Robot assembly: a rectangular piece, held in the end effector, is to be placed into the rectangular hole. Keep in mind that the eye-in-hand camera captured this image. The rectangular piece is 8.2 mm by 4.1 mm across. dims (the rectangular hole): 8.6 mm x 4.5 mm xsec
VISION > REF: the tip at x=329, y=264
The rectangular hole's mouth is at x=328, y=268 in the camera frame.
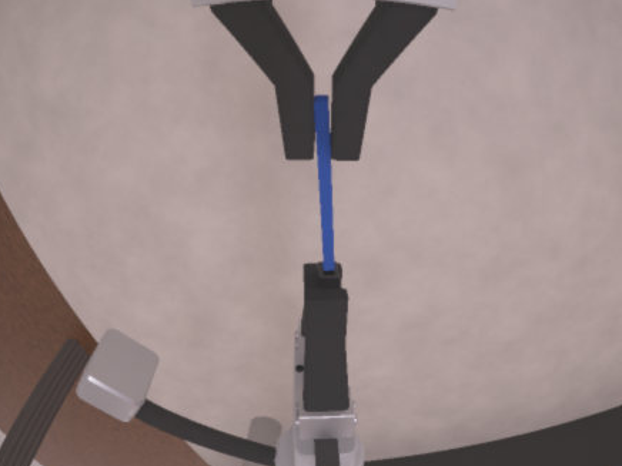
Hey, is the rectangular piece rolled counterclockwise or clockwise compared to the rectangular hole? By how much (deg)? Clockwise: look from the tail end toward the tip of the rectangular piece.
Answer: Hard to tell from this view: probably between 15° clockwise and 16° counterclockwise. I'd look again from closer, or from another side.
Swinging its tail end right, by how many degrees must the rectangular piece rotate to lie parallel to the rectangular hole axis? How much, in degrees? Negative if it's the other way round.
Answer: 3
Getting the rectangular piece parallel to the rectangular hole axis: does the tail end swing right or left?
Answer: Right
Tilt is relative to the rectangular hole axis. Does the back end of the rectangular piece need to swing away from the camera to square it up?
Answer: Yes
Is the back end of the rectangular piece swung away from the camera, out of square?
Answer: No
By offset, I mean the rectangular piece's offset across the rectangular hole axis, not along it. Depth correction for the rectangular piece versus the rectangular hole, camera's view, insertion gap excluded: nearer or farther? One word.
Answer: farther
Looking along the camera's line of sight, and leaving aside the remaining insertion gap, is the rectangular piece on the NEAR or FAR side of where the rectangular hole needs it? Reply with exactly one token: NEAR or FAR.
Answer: NEAR
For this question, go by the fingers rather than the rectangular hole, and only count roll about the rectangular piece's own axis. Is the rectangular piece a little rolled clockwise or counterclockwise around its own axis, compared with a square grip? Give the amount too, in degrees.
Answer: Hard to tell from this view: somewhere between 18° clockwise and 13° counterclockwise. A closer look or another angle would help.
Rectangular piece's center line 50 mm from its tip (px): x=323, y=142
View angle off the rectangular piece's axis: 48°
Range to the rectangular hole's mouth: 14.3 cm
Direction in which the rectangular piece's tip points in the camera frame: [0.06, 0.66, 0.75]
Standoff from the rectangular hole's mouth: 4 mm
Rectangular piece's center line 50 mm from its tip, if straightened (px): x=333, y=134
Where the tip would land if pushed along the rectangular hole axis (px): x=328, y=272
